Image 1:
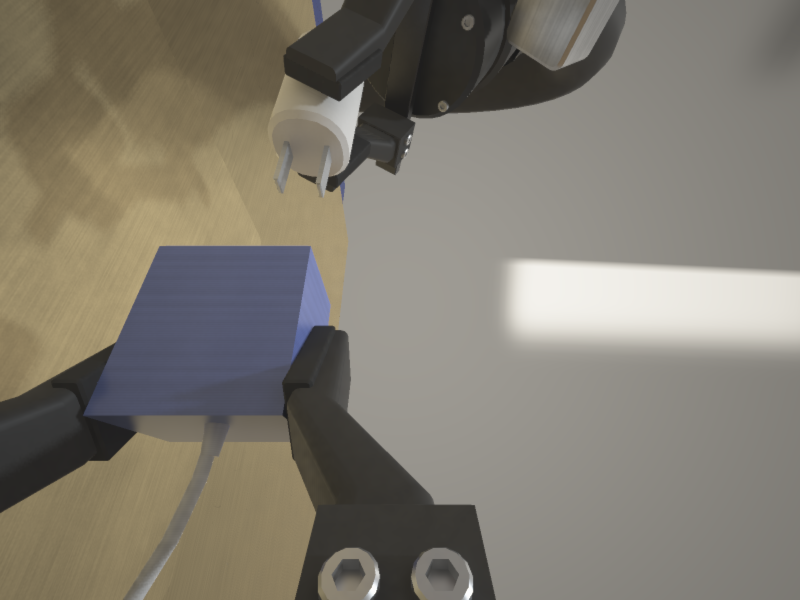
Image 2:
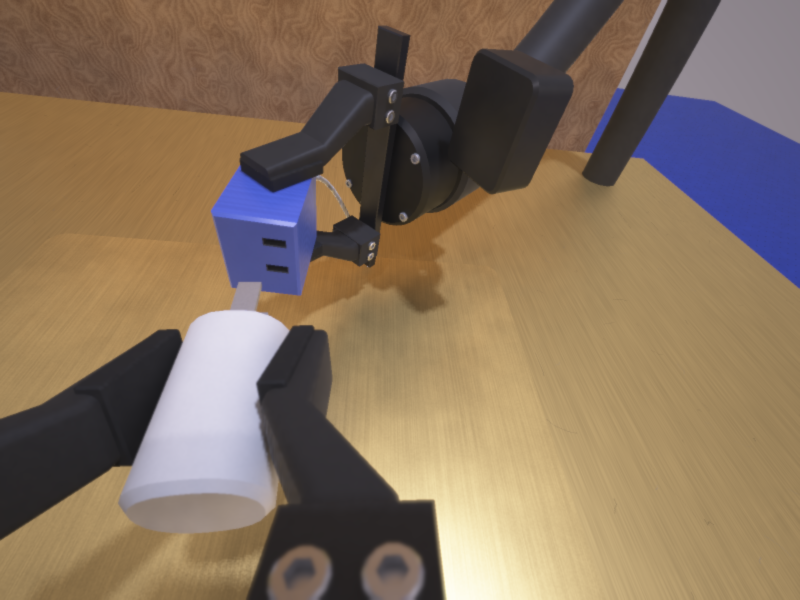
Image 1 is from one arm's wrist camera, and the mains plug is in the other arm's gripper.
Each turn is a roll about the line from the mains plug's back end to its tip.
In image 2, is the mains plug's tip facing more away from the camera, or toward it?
Away

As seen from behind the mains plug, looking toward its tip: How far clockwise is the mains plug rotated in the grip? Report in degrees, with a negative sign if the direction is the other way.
7

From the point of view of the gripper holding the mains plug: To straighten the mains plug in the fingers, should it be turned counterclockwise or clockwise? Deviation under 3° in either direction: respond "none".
Counterclockwise
